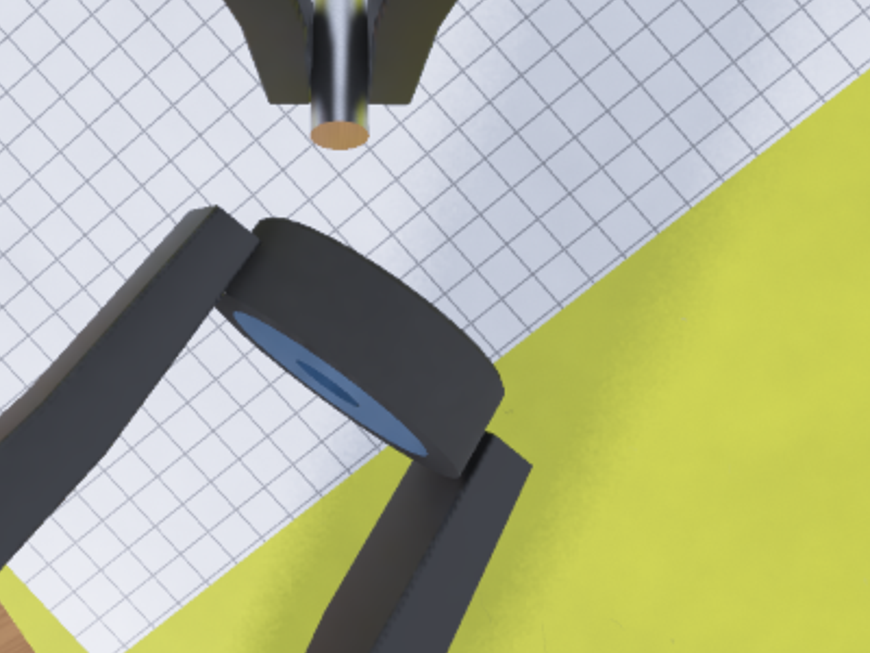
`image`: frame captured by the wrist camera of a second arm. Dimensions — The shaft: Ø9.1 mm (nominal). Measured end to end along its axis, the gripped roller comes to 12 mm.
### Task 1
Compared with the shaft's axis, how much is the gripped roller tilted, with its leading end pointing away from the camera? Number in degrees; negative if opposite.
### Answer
-6

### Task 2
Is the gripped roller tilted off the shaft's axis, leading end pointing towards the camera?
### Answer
Yes

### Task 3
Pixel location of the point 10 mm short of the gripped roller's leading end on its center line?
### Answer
(336, 369)

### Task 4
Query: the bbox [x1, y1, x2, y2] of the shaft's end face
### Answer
[309, 121, 369, 150]

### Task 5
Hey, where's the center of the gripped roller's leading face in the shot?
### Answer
(378, 305)

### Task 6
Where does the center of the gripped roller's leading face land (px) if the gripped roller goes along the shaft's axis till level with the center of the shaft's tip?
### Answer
(374, 128)

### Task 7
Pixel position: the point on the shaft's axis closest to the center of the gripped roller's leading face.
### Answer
(338, 311)

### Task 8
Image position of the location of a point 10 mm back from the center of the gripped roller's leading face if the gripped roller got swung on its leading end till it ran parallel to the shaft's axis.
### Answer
(379, 381)

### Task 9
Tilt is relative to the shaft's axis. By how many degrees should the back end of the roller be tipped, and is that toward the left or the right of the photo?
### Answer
34°, toward the right.

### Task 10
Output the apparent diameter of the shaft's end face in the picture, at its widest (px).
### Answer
59 px

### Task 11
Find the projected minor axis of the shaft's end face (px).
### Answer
29 px

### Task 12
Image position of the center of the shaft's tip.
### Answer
(339, 136)

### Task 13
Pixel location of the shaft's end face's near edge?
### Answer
(339, 121)

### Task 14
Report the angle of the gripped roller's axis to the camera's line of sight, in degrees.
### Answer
78°

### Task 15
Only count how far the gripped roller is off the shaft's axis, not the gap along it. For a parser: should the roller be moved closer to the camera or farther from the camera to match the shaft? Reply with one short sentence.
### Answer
It should be moved farther from the camera.

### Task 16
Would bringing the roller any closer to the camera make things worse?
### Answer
Yes

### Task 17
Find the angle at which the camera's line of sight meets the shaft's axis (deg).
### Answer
61°

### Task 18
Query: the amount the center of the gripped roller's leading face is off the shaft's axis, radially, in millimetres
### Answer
5.8 mm

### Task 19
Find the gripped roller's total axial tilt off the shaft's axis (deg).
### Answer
35°
